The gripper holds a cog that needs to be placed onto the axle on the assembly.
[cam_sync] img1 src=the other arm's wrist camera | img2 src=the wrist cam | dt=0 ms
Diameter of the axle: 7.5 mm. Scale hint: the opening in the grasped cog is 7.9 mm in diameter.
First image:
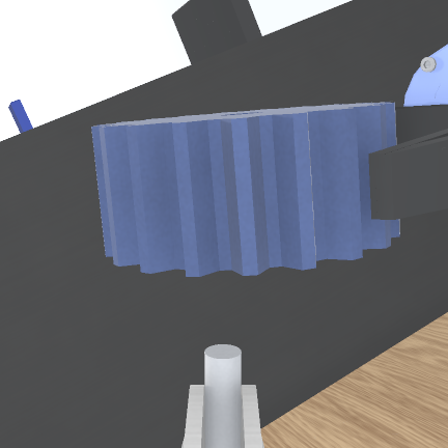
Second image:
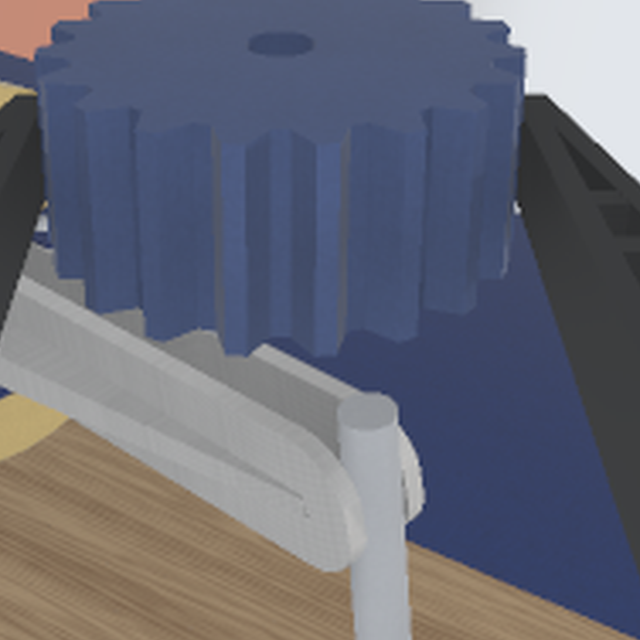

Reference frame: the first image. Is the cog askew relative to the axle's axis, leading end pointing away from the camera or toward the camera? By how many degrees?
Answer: toward, 2°
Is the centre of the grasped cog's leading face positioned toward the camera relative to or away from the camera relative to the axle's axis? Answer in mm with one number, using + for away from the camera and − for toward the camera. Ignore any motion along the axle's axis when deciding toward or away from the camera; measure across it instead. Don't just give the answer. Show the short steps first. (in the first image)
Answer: The first image: leading end at (251, 238), axle at (222, 351)
The second image: leading end at (280, 227), axle at (367, 411)
Let g be the gap along the axis, d the offset away from the first image's camera, and s the offset to the right in the first image
s ≈ 5.4 mm
In the first image it looks 20.6 mm out along the axis: 0.92 g + 0.39 d - 0.01 s = 20.6
In the second image it looks 21.3 mm out along the axis: 0.79 g - 0.47 d - 0.39 s = 21.3
Solving: g = 25.4 mm, d = -7.0 mm
Answer: -7.0
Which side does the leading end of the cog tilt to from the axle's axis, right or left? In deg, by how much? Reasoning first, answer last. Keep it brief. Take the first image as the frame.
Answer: Leading end at (251, 238)
20 mm back along its center line: (242, 130)
If it were straight, that would be at (251, 129)
The difference has a component of 8.9 px left
At about 5.54 px/mm, that's 8.9 / 5.54 = 1.6 mm
Its back end leans asin(1.6 / 20) = 5° that way, so its leading end points right
Answer: right, 5°
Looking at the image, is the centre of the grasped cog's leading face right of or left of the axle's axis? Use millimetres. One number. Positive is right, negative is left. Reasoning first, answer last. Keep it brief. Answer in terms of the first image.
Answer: Leading end at (251, 238), axle at (222, 351)
Gap along the axis ≈ 25.5 mm
Pushed straight on, it lands at (249, 366)
Its miss has a component of 27.0 px right
Scale that way ≈ 5.04 px/mm
Offset = 27.0 / 5.04 = 5.4 mm
Answer: 5.4
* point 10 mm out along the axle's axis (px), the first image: (222, 304)
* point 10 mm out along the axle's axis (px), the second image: (362, 343)
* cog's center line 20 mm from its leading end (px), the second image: (280, 68)
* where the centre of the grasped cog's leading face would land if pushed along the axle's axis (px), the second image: (297, 405)
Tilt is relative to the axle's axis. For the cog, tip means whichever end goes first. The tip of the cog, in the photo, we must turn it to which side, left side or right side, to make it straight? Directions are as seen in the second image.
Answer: right
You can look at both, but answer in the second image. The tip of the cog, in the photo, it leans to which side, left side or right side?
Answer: left
